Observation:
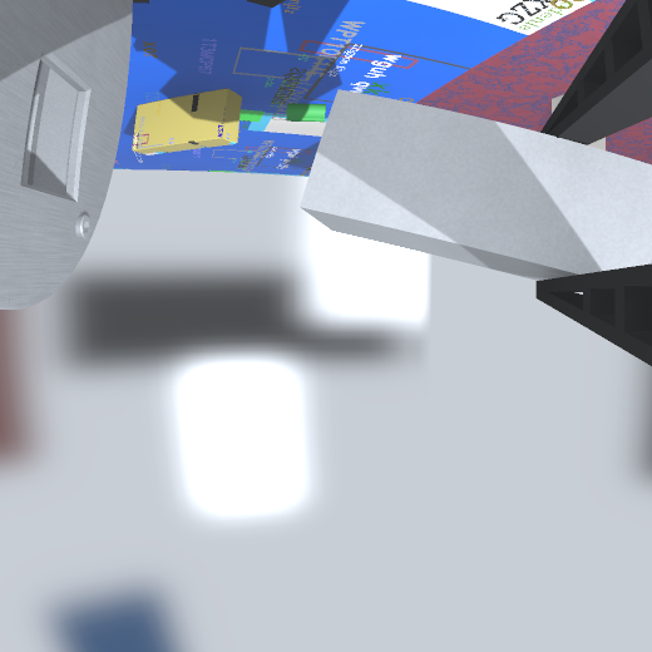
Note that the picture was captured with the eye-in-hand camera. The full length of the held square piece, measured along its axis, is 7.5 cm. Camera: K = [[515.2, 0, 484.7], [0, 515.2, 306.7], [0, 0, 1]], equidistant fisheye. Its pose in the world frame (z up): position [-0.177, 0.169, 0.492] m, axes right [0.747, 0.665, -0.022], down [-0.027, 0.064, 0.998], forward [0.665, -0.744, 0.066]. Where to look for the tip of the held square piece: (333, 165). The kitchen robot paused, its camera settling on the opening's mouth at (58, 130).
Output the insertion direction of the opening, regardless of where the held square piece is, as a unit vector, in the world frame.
[-0.93, -0.38, 0.00]
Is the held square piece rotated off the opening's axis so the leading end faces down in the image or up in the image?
up
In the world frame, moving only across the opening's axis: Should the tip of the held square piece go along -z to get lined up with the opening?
yes
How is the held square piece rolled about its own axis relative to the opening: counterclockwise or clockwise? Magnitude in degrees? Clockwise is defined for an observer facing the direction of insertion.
4 deg clockwise
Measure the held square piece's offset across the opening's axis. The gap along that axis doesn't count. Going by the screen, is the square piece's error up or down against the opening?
The error is down on the screen.
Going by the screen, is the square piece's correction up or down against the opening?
The correction is up on the screen.
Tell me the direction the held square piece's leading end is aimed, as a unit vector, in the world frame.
[-0.74, -0.64, -0.22]
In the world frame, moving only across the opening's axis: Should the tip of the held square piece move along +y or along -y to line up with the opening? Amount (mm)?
7.0 mm +y
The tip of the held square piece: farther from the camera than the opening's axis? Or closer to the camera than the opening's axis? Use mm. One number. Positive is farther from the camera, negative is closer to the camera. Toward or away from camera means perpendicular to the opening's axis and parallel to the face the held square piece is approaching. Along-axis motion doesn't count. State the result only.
5.5
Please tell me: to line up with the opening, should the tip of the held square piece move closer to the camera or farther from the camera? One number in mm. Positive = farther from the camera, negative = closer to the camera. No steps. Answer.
-5.5
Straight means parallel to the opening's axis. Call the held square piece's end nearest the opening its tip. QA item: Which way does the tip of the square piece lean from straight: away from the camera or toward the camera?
The tip leans 21° away from the camera.
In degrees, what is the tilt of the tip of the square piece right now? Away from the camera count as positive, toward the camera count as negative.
+21°
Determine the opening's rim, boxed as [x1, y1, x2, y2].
[23, 50, 89, 198]
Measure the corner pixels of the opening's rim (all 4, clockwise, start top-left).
(44, 50), (89, 90), (76, 198), (23, 181)
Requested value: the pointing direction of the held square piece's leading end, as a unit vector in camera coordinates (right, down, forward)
[-0.97, -0.24, -0.03]
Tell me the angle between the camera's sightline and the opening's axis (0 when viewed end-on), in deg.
62
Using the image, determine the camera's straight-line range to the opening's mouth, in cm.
13.8 cm
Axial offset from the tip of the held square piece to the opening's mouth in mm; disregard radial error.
70.0 mm
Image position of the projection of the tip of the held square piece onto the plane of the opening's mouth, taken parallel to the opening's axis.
(67, 168)
